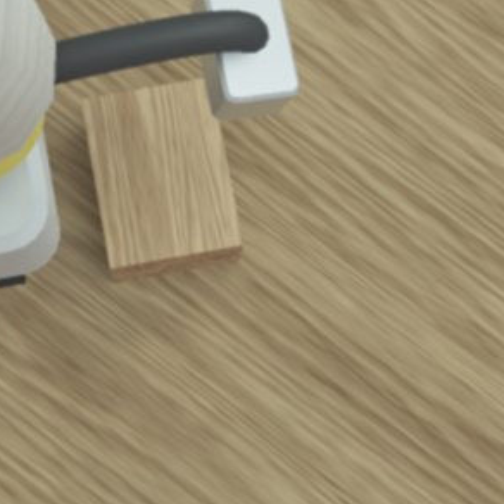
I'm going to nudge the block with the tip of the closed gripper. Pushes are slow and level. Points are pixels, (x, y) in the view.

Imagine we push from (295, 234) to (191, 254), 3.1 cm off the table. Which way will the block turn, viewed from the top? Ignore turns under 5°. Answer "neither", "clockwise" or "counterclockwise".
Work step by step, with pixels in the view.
In the view, it goes mostly left.
The center of mass is at (161, 182). Projected to the push's height, it's at (161, 175).
The push's line passes below the center of mass.
Pushing left, below the center of mass, turns it clockwise.
Answer: clockwise
